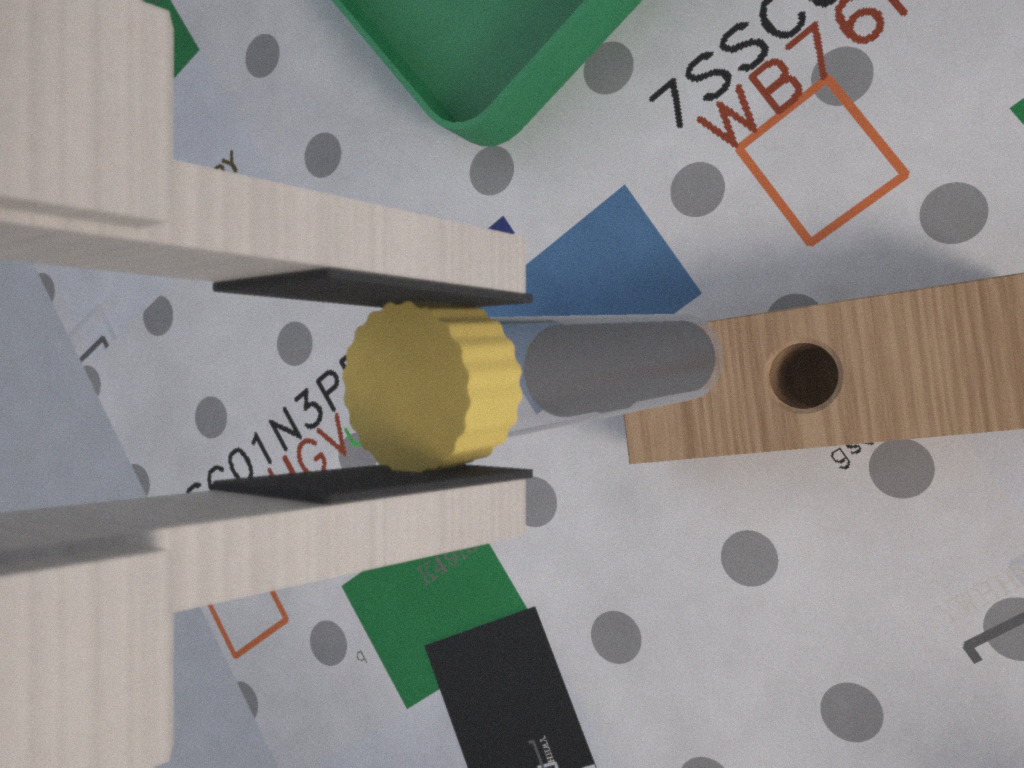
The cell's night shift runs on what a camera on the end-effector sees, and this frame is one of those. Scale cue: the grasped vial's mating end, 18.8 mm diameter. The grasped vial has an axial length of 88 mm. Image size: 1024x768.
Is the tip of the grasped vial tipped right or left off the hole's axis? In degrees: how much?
right, 11 degrees
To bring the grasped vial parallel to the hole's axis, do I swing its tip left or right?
left
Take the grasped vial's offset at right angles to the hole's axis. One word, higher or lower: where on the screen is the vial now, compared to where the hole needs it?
higher
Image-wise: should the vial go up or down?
Down
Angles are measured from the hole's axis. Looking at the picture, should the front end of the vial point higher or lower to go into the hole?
lower
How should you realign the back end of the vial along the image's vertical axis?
Tilt it up
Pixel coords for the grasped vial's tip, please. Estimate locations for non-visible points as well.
x=683, y=357
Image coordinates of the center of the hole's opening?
x=802, y=375
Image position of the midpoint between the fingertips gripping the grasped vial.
x=474, y=386
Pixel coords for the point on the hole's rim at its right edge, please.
x=838, y=375
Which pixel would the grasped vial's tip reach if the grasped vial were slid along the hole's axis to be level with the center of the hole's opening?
x=750, y=365
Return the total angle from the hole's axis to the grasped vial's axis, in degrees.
12 degrees
